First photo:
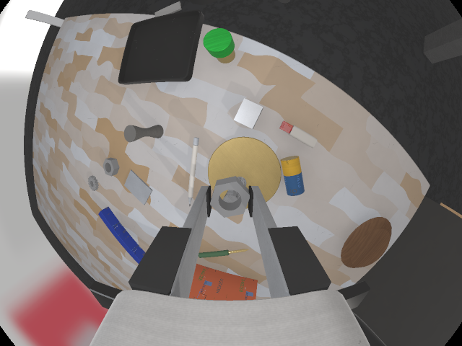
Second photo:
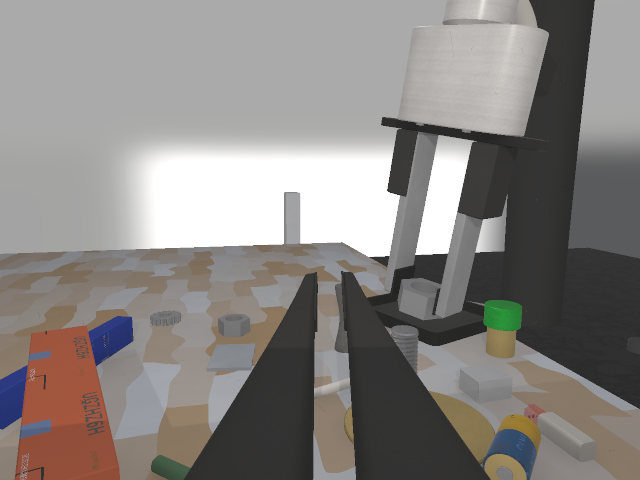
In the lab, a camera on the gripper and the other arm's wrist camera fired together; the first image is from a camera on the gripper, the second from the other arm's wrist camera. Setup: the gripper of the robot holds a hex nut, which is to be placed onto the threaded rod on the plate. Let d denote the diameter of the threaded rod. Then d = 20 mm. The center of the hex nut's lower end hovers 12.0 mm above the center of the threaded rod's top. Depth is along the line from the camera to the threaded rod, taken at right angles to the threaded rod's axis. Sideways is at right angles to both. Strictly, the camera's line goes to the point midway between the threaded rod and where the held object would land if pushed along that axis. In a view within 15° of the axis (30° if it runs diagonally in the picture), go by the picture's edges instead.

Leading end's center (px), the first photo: (229, 193)
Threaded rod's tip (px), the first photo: (230, 203)
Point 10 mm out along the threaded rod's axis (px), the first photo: (229, 207)
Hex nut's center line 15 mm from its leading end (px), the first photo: (229, 199)
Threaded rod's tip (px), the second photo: (404, 329)
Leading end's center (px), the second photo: (420, 308)
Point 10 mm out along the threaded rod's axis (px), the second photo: (405, 315)
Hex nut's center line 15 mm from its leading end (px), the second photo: (424, 290)
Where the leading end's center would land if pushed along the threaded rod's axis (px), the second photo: (419, 324)
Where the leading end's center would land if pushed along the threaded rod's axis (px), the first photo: (232, 189)
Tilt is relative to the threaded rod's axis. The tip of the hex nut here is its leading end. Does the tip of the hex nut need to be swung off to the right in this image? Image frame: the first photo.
Yes.
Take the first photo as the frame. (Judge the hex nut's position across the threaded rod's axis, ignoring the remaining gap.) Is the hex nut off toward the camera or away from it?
toward
